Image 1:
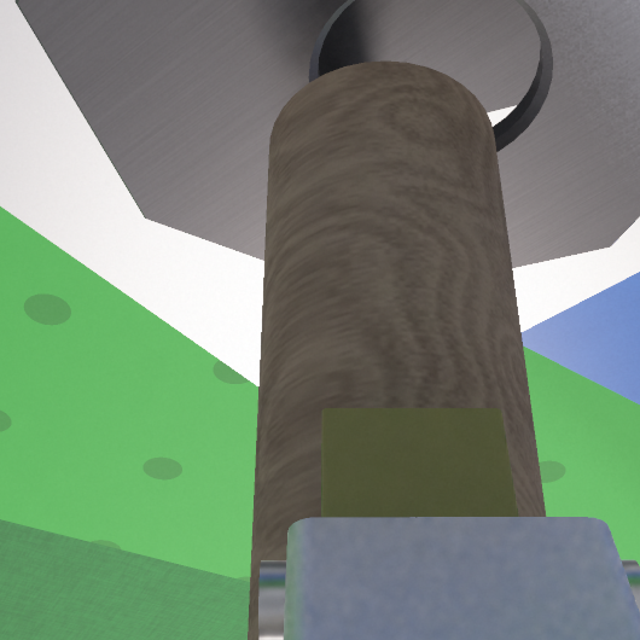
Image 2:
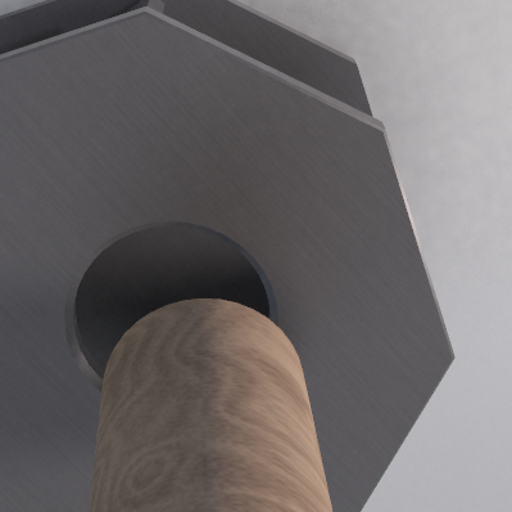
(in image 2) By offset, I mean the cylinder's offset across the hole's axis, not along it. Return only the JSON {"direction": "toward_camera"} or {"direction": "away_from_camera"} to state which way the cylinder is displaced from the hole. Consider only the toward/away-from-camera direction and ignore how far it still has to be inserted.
{"direction": "away_from_camera"}

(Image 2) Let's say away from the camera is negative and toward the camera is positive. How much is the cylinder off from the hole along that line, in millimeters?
-5.7 mm

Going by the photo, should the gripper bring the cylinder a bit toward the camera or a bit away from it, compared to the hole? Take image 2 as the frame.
A bit toward the camera, 5.7 mm.

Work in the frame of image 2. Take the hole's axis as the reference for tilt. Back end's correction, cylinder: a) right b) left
b

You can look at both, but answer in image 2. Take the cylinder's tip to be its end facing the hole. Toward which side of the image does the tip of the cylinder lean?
Left

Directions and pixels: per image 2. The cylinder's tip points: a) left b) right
a

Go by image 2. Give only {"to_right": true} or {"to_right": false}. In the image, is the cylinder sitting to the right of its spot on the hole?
{"to_right": true}

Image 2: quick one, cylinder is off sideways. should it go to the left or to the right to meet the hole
to the left

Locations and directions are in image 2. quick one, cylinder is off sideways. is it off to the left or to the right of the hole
to the right
